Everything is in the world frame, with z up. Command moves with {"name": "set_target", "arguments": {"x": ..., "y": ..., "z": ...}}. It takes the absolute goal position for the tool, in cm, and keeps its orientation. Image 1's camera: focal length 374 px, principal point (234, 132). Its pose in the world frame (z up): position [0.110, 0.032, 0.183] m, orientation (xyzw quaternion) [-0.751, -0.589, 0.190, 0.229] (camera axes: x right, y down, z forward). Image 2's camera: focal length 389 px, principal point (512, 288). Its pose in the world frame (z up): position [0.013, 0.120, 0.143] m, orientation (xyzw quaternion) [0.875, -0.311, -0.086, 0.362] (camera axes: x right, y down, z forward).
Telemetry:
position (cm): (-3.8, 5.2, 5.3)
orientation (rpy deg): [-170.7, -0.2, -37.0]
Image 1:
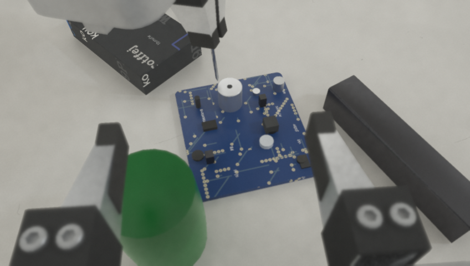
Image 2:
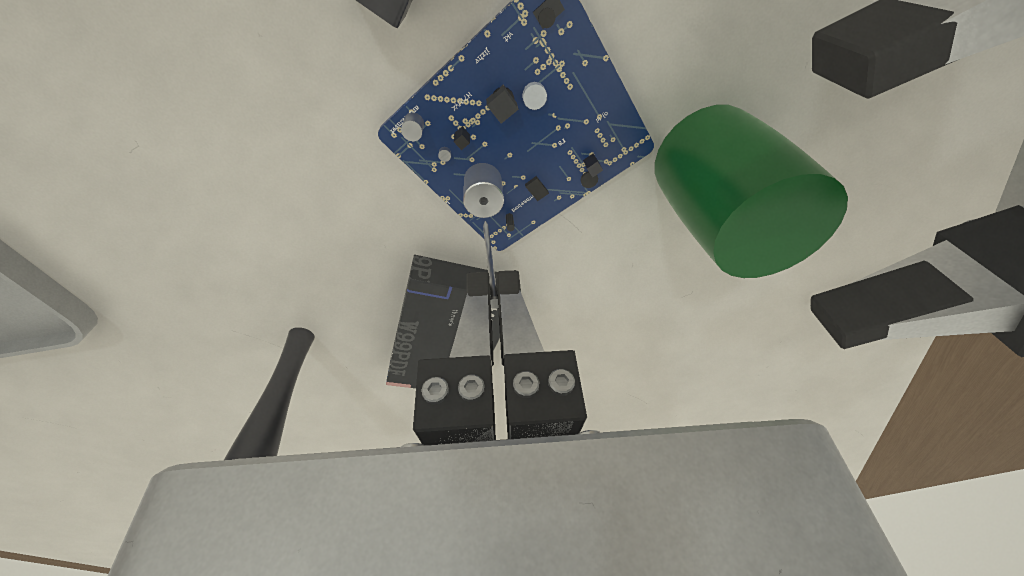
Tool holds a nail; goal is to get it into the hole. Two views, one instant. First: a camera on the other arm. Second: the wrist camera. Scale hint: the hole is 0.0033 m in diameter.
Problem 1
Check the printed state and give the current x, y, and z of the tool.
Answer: (-3.8, 5.2, 5.3)
